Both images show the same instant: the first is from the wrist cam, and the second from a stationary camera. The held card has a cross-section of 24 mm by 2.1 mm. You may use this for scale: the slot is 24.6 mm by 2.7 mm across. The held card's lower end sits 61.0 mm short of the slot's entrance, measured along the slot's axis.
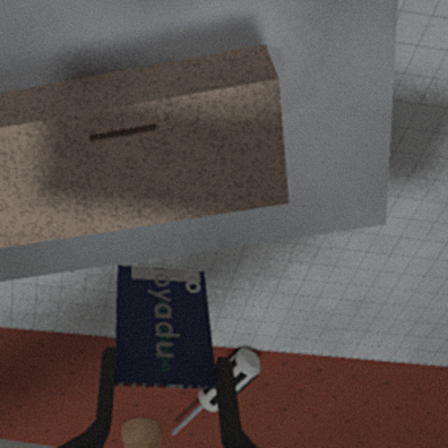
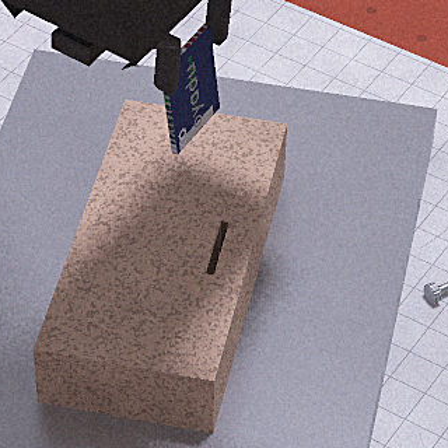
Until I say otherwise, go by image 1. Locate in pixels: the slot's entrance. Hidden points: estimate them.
(122, 133)
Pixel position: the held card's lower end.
(160, 269)
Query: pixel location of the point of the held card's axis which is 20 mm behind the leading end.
(163, 337)
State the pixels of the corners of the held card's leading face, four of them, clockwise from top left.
(117, 264), (204, 269), (202, 274), (116, 268)
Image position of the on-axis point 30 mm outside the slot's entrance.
(119, 187)
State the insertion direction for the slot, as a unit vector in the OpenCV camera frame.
[-0.02, -0.58, 0.82]
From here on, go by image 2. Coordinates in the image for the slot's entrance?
(217, 246)
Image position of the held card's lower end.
(196, 130)
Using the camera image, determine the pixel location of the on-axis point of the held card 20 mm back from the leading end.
(189, 79)
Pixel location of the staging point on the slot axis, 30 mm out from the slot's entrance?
(219, 181)
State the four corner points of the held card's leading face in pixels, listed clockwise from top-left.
(214, 106), (220, 108), (177, 155), (172, 153)
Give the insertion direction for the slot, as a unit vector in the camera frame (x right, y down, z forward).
[0.02, 0.66, 0.75]
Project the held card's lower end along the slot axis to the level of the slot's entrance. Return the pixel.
(194, 269)
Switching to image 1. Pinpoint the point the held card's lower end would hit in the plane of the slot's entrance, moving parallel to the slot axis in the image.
(157, 139)
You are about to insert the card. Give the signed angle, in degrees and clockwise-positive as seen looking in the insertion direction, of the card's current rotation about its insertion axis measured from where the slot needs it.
+20°
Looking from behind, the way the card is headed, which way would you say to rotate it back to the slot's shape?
Counterclockwise.
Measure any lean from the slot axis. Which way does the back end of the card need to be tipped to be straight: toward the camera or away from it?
The back end needs to be tipped toward the camera.
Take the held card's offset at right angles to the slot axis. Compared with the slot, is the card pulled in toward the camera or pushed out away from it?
Pushed out
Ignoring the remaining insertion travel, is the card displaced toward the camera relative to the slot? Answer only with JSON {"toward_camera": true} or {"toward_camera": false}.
{"toward_camera": false}
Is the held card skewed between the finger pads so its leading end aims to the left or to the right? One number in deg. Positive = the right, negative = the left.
-3
